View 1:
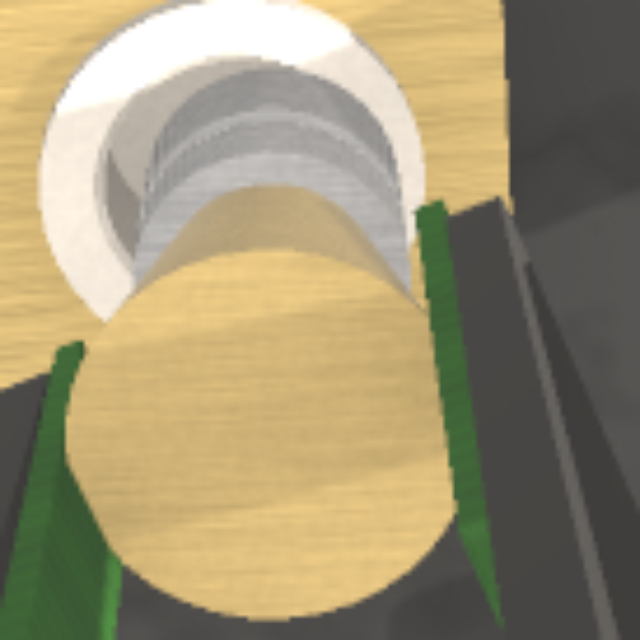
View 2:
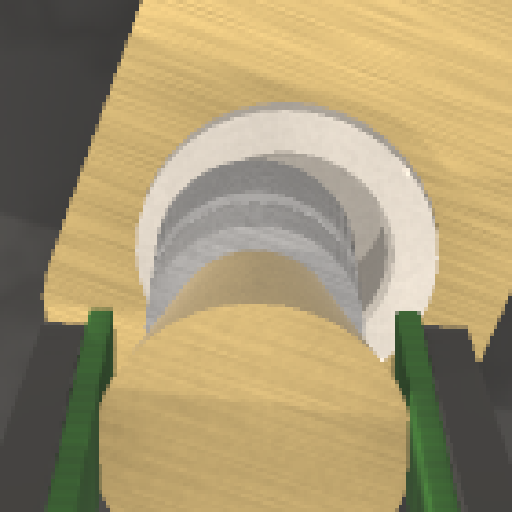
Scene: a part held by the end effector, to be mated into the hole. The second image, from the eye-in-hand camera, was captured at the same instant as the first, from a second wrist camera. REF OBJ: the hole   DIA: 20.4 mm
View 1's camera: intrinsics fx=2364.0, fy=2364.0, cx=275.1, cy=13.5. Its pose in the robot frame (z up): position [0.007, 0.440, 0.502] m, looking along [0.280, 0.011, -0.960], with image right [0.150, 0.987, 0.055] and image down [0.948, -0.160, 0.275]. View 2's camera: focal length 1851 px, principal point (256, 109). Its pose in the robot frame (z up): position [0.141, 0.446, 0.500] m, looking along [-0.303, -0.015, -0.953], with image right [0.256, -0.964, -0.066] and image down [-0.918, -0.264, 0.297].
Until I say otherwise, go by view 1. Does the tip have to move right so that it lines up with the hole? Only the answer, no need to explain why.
no
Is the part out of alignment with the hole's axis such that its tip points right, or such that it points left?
right
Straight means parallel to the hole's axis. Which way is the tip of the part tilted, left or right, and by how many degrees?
Right, 3 degrees
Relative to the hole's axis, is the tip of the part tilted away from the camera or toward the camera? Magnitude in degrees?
toward, 1°
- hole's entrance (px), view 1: (232, 186)
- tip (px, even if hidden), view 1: (273, 183)
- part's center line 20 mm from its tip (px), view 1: (271, 287)
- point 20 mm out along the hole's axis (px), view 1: (243, 283)
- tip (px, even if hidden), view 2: (255, 249)
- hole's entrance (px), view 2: (286, 254)
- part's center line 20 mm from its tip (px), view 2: (254, 331)
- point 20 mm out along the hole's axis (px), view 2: (275, 336)
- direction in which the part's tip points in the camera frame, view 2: [0.00, -0.30, 0.95]
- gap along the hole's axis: 0.7 mm
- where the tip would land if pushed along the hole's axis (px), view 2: (255, 246)
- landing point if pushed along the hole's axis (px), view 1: (272, 179)
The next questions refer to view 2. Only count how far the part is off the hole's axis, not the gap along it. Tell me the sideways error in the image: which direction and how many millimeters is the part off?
Left, 3.2 mm
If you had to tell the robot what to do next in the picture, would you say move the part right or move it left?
I'd say move it right.
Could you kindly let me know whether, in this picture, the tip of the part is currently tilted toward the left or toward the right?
The tip is tilted toward the left.
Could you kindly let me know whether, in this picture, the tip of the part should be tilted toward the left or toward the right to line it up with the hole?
The tip should be tilted toward the right.
